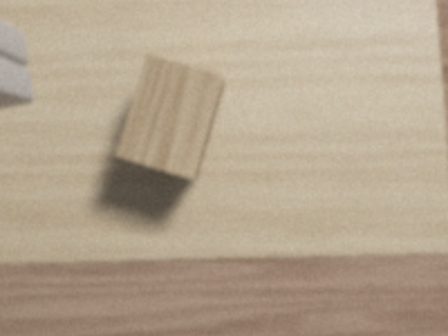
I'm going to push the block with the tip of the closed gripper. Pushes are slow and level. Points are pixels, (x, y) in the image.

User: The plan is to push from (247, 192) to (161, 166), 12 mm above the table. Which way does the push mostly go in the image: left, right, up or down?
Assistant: left

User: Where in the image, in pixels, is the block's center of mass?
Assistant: (174, 118)

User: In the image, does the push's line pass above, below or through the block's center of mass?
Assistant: Below it

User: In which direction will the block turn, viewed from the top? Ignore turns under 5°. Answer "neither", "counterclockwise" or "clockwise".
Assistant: clockwise
